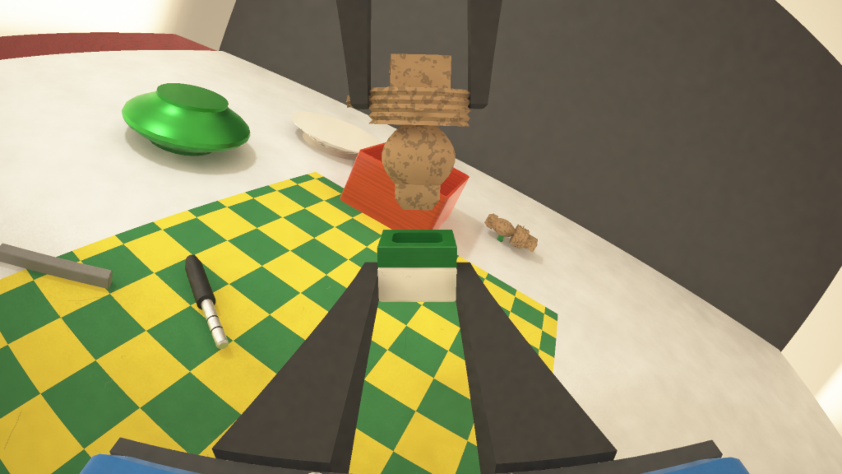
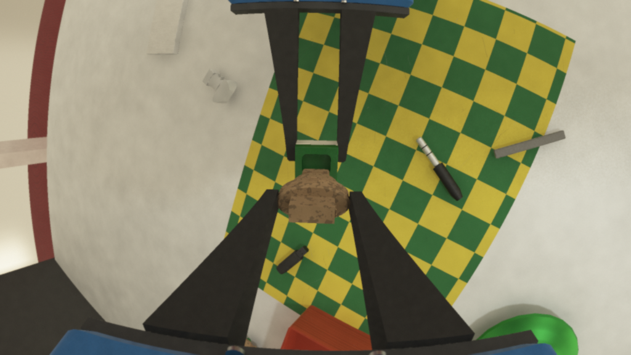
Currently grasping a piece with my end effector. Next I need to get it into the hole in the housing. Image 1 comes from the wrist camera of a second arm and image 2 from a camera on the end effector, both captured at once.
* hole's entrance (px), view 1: [417, 237]
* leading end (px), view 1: [417, 207]
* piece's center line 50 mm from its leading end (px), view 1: [420, 87]
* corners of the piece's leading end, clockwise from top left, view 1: [402, 205], [431, 205], [432, 210], [402, 209]
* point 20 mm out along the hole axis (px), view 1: [417, 190]
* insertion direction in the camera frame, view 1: [0.00, 0.96, 0.28]
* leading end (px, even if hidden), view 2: [316, 175]
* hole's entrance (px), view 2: [316, 164]
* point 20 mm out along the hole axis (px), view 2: [316, 172]
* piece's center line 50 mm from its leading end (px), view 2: [312, 204]
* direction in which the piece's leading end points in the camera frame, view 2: [0.04, -0.32, 0.95]
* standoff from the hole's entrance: 1.16 cm
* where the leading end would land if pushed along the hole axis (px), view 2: [316, 170]
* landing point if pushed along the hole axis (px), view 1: [417, 234]

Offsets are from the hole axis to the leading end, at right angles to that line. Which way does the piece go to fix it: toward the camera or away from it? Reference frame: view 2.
Toward the camera, 4.9 mm.

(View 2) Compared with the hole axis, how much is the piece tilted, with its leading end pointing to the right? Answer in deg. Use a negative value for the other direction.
1

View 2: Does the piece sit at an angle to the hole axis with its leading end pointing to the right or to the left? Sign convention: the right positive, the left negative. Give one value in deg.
1

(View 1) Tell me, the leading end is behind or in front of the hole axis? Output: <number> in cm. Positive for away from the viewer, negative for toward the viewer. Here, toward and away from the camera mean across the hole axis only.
0.49

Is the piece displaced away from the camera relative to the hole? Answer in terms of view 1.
Yes
